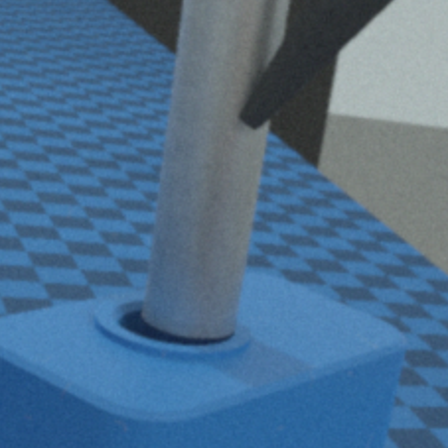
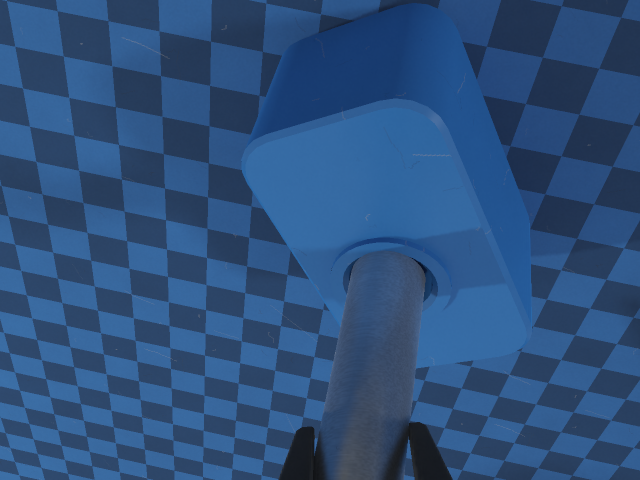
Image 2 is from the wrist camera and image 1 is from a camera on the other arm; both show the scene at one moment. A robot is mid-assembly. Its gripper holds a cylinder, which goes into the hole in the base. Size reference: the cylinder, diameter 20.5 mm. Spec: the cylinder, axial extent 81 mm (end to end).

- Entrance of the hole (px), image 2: (389, 286)
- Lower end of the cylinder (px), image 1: (189, 320)
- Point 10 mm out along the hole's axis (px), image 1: (180, 279)
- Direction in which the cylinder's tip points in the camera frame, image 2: [0.17, -0.69, 0.70]
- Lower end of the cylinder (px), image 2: (388, 277)
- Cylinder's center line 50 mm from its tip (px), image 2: (364, 432)
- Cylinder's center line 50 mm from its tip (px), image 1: (222, 95)
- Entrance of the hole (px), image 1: (174, 322)
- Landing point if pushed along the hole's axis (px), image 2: (388, 276)
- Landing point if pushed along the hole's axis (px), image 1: (189, 321)
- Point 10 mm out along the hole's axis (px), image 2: (385, 313)
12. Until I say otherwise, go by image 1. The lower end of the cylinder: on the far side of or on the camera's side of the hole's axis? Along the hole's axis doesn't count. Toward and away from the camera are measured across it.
Far side
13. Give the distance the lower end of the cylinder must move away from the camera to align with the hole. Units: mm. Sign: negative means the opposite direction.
-2.2
